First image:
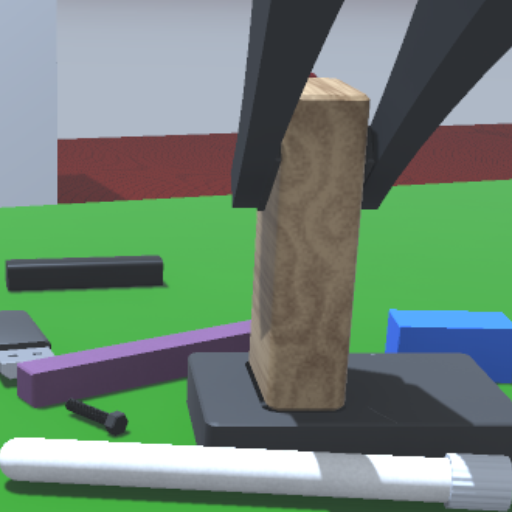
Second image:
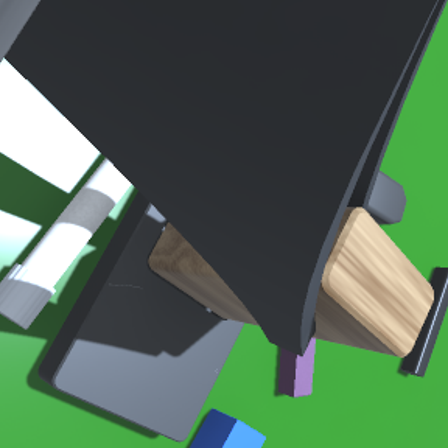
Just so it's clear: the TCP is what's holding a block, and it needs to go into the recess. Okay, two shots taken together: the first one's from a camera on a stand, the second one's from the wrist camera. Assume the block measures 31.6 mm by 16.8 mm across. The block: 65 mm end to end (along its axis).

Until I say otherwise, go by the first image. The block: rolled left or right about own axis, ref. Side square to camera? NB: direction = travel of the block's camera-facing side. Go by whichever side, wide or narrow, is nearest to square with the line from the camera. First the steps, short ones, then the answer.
Across its leading end, its midline runs from (260, 384) to (327, 384)
Square to the camera, that would run from (260, 382) to (328, 387)
So it's rolled about 11° right
Final answer: right
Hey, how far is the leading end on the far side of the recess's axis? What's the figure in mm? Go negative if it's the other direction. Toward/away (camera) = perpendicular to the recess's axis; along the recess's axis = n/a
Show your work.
The first image: leading end at (294, 384), recess at (293, 384)
The second image: leading end at (201, 269), recess at (202, 269)
Let g be the gap along the axis, d the offset away from the first image's camera, and s the offset to the right in the first image
s ≈ 0.2 mm
In the first image it looks 0.0 mm out along the axis: 0.94 g + 0.35 d = 0.0
In the second image it looks -0.2 mm across the axis (down is positive): 0.61 d + 0.79 s = -0.2
Solving: g = 0.2 mm, d = -0.6 mm
Final answer: -0.6
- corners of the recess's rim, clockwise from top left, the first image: (243, 359), (319, 359), (349, 412), (263, 412)
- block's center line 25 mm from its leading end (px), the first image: (301, 275)
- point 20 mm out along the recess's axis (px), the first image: (299, 298)
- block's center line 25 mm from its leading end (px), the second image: (256, 274)
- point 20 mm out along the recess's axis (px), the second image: (245, 274)
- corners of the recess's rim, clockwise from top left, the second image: (174, 208), (254, 272), (228, 324), (142, 266)
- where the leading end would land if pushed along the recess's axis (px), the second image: (201, 269)
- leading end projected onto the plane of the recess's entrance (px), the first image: (294, 385)
